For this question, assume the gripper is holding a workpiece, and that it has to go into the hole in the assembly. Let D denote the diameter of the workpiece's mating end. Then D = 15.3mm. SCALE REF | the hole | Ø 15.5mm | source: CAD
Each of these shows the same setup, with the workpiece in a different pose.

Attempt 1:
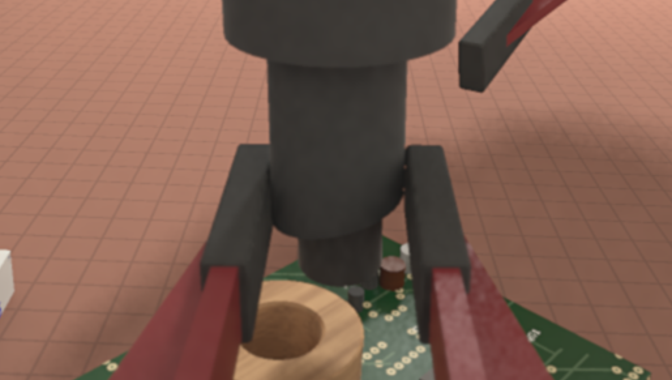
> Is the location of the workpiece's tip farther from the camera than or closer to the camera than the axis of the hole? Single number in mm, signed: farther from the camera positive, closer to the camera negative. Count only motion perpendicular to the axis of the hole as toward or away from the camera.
6
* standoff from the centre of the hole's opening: 10 mm

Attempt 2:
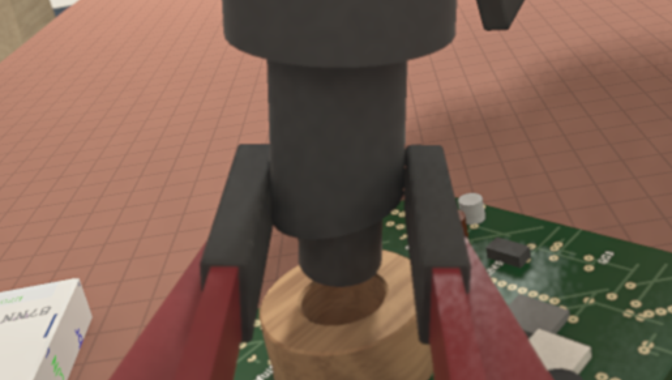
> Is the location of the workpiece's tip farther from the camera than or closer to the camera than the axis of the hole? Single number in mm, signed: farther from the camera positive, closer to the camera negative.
5
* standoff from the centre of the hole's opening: 3 mm

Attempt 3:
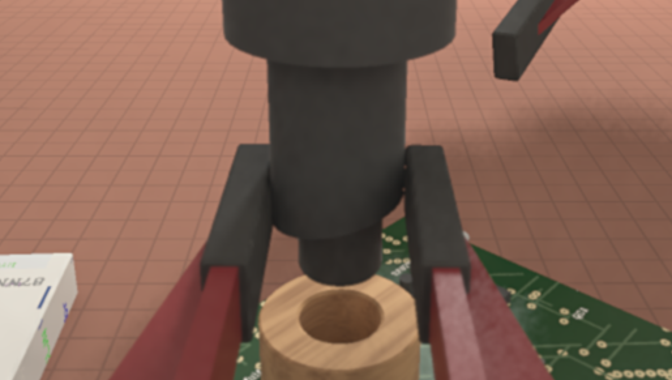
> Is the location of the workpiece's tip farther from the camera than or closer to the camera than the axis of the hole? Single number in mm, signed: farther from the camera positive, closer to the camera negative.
0
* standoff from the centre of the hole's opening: 11 mm

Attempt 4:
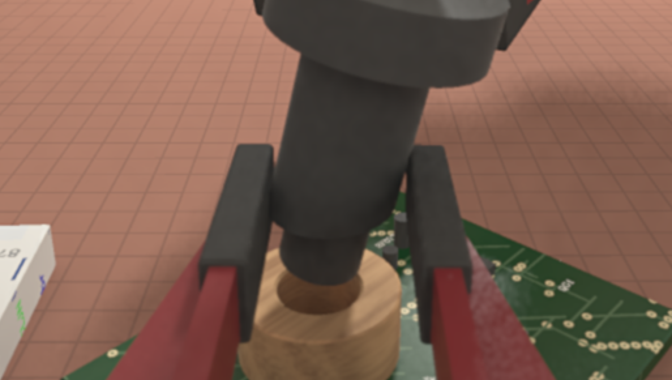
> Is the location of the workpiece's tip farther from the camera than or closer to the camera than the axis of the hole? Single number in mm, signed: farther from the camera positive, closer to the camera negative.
2
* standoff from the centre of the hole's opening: 4 mm

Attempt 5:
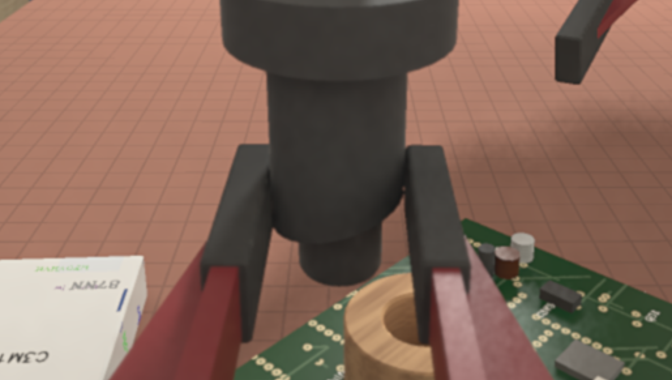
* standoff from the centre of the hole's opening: 12 mm

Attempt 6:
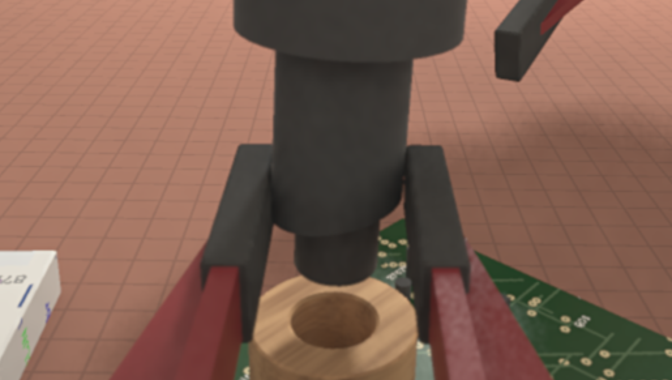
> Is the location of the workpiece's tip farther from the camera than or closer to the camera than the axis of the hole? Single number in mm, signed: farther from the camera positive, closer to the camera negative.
5
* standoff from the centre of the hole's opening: 8 mm
